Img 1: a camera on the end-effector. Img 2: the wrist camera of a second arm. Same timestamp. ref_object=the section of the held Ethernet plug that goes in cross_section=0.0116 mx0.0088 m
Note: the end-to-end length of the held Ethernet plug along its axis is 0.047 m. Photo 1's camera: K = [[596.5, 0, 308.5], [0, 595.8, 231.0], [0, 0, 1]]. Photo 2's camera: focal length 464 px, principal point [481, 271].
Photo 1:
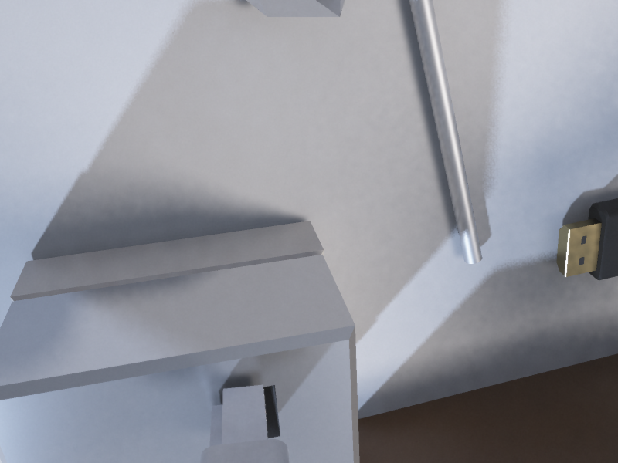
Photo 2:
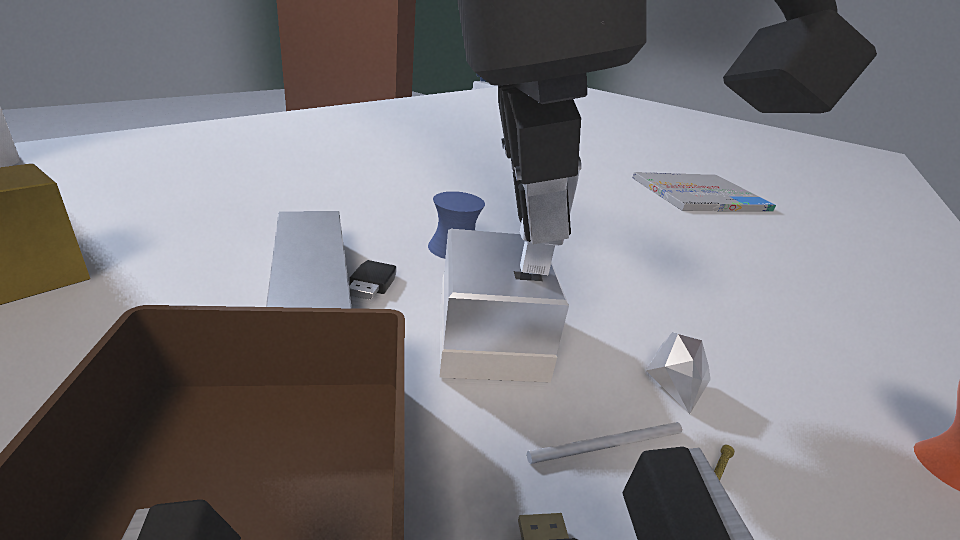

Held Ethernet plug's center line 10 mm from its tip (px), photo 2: [538, 249]
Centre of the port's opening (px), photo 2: [528, 276]
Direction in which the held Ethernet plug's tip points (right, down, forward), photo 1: [-0.11, -0.42, 0.90]
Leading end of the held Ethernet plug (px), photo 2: [533, 270]
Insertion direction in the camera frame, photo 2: [-0.12, 0.86, 0.50]
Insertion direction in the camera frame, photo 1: [-0.20, -0.43, 0.88]

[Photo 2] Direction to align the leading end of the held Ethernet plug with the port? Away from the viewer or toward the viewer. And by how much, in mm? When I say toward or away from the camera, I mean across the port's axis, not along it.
3 mm toward

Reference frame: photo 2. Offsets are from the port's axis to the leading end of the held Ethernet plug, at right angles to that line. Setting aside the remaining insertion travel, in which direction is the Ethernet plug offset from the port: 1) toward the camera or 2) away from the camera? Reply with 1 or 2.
2

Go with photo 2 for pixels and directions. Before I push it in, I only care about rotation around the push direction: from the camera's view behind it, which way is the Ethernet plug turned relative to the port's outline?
Clockwise

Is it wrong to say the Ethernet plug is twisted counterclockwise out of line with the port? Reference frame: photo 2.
Yes
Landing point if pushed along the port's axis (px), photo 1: [245, 406]
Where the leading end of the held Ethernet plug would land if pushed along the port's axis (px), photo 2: [533, 274]
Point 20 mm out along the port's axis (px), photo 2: [536, 234]

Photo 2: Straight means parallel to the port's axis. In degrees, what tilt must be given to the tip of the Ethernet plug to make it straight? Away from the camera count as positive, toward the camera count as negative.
+5°
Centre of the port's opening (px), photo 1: [258, 414]
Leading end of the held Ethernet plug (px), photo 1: [246, 412]
